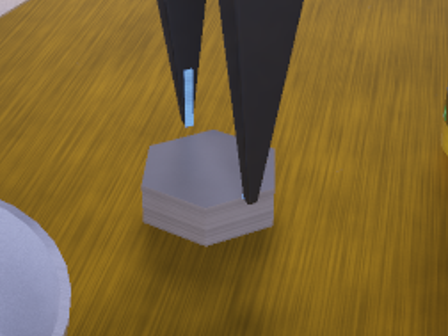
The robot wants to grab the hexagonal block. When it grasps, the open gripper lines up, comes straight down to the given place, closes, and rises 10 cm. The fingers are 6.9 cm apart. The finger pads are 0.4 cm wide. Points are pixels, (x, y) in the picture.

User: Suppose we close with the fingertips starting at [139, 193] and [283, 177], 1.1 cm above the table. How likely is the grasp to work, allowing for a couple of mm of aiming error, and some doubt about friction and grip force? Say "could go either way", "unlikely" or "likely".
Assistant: could go either way
